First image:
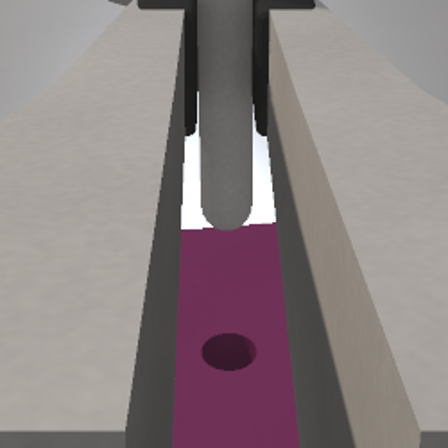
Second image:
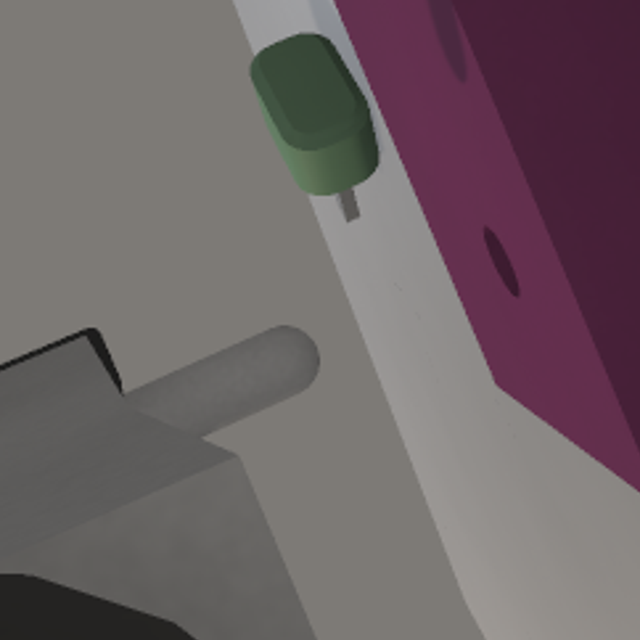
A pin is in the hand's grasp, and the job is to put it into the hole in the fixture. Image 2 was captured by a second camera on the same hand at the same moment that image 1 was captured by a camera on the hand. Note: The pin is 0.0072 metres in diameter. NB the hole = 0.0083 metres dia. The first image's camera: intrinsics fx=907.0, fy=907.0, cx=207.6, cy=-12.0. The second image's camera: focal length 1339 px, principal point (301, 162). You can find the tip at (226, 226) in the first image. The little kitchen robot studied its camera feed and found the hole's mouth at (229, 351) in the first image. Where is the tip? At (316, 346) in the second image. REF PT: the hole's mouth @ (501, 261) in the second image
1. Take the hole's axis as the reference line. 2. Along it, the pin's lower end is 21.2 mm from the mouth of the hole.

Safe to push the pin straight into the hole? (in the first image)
Yes. It's lined up and straight, so guide it straight in.
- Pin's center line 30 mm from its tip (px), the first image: (224, 24)
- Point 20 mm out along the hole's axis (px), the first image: (227, 232)
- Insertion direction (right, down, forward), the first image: [0.02, 0.96, 0.29]
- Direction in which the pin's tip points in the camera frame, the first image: [0.02, 0.96, 0.29]
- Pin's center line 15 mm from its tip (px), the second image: (181, 407)
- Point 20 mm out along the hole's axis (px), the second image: (326, 340)
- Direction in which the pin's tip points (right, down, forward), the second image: [0.91, -0.40, 0.10]
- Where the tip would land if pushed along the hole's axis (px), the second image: (502, 262)
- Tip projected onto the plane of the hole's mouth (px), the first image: (228, 352)
